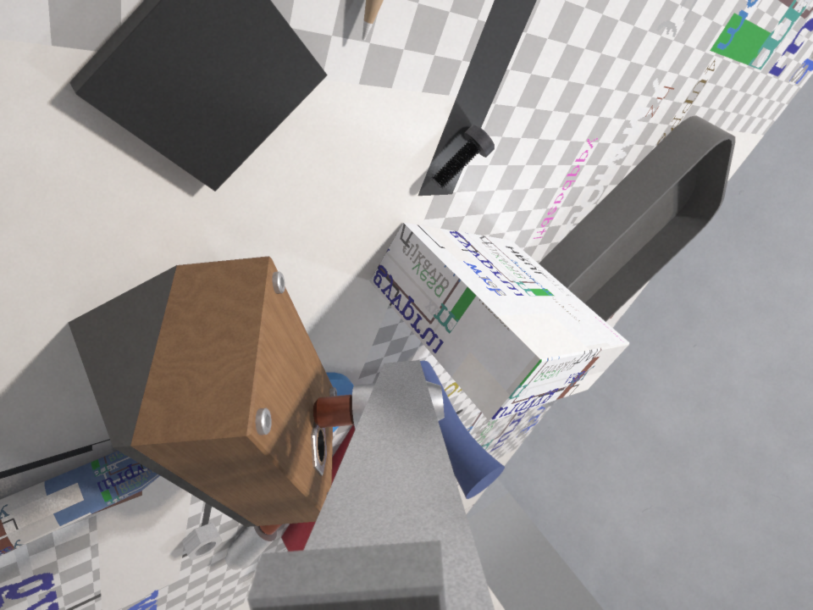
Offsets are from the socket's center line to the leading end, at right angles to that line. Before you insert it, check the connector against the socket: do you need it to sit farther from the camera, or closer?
Farther

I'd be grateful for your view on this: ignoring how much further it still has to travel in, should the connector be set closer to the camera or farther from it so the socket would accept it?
farther

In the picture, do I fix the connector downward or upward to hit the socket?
Fix it downward in the picture.
